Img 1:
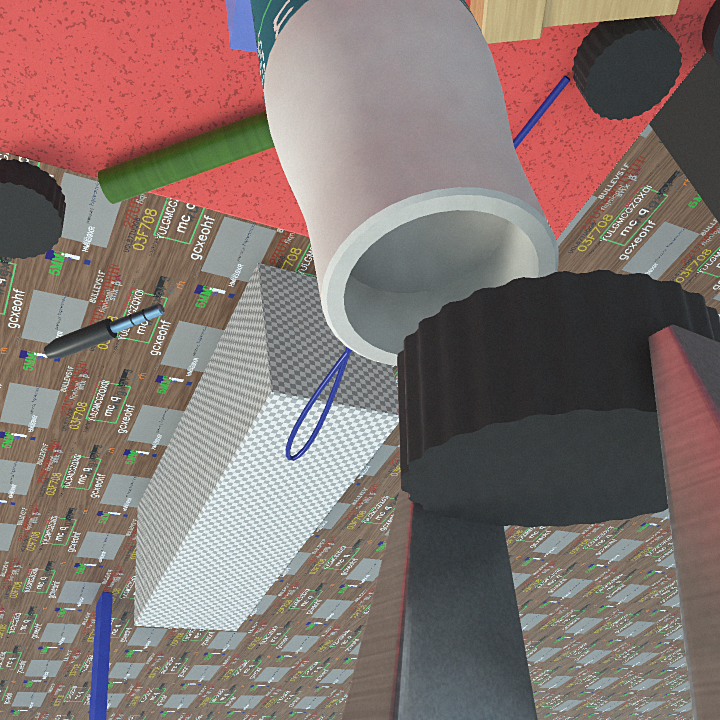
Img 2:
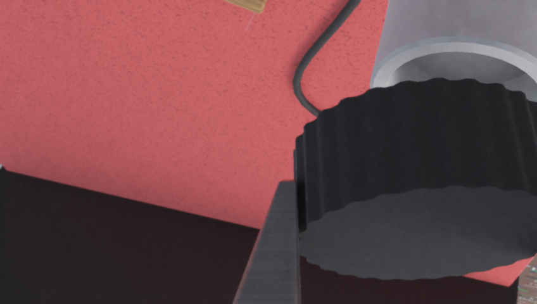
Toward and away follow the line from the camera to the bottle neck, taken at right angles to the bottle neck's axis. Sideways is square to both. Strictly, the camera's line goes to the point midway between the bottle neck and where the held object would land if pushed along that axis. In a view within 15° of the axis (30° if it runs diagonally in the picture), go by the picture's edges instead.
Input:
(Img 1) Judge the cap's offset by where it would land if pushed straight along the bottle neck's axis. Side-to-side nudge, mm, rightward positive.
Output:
-11.3 mm
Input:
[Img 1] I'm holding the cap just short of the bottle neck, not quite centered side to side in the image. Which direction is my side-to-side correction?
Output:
Leftward.
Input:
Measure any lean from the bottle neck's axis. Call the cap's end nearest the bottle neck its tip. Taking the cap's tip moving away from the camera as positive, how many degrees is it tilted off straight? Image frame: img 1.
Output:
-10°
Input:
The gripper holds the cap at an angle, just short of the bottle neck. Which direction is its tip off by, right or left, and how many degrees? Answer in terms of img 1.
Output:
Right, 13 degrees
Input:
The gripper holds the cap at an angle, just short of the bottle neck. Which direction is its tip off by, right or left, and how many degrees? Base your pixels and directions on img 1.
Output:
Right, 13 degrees
